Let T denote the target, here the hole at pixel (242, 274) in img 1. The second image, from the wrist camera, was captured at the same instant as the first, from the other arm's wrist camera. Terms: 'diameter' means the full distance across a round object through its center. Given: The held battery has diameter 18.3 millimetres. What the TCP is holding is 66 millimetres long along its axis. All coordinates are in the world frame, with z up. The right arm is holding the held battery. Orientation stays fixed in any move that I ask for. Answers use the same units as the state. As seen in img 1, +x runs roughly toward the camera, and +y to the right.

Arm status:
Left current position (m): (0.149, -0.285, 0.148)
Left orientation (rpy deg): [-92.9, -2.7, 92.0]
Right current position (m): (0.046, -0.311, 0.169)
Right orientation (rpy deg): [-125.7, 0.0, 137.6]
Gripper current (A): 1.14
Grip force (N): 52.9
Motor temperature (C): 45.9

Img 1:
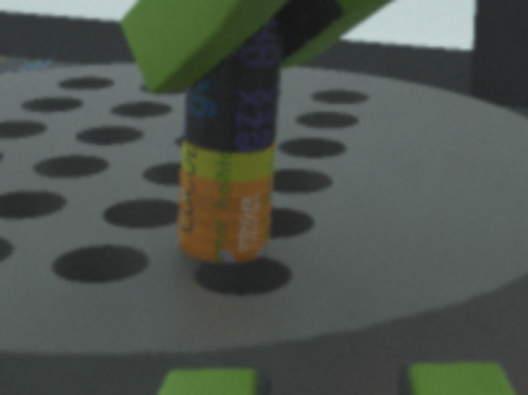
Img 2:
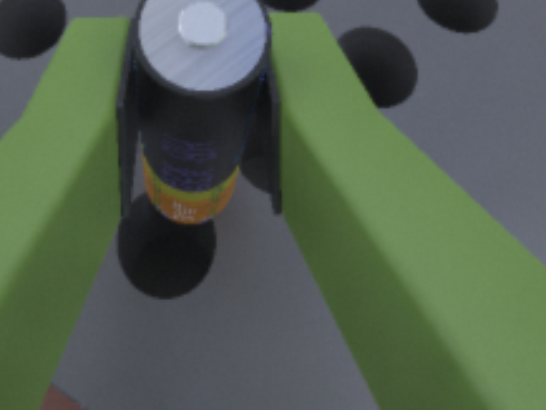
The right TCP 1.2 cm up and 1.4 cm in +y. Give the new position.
(0.046, -0.297, 0.181)

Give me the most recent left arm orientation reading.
[-92.9, -2.7, 92.0]
